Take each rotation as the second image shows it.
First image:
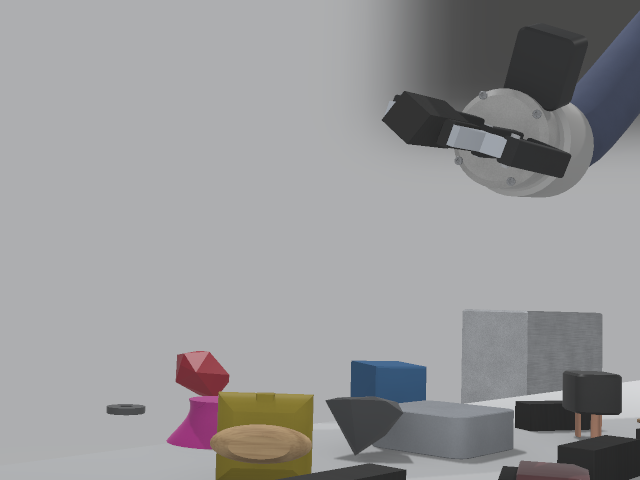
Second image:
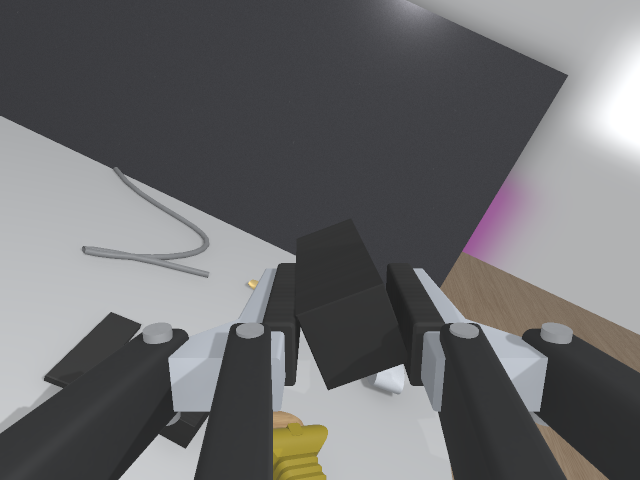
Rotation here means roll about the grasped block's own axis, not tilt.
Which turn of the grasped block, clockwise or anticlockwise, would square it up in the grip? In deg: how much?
Clockwise, 20.6°

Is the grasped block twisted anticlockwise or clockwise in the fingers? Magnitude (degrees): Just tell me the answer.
Anticlockwise, 20.6°

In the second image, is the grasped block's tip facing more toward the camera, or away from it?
Away
